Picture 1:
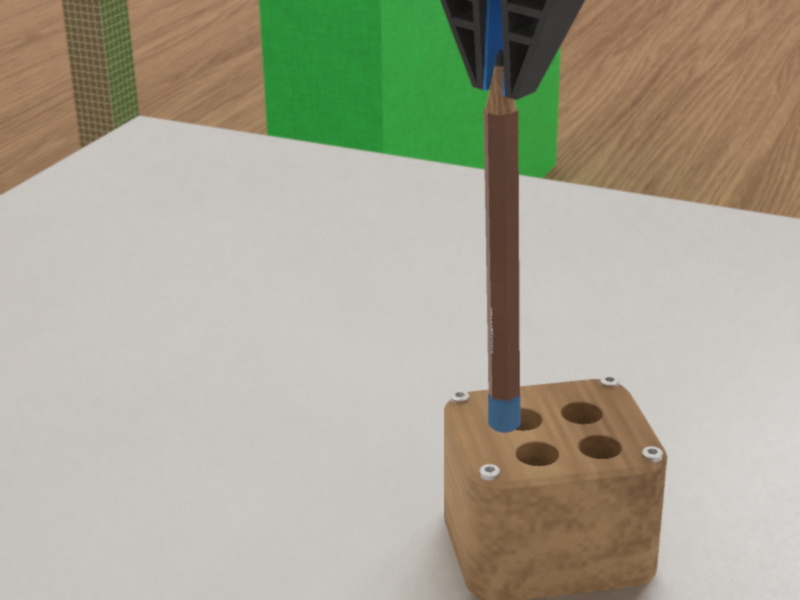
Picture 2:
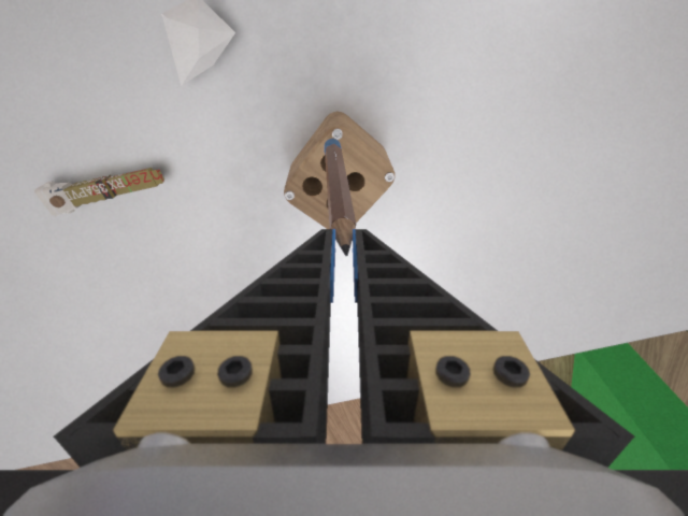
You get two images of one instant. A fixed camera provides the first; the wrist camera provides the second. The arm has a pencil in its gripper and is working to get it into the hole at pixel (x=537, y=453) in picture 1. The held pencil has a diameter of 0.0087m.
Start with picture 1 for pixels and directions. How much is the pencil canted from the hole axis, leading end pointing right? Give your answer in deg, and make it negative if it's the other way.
2

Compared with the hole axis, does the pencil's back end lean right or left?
left

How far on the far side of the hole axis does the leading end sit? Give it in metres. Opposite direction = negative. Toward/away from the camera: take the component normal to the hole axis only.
-0.0111

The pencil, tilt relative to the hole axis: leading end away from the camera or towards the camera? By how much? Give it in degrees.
1° towards
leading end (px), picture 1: [504, 426]
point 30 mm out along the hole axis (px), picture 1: [540, 361]
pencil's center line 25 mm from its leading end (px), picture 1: [503, 344]
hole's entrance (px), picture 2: [331, 163]
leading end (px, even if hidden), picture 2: [332, 146]
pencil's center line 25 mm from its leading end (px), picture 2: [334, 161]
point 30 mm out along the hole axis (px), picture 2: [330, 182]
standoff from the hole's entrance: 0.0158 m
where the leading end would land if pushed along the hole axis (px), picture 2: [332, 138]
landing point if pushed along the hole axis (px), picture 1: [503, 474]

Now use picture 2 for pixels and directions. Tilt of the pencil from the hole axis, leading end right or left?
left
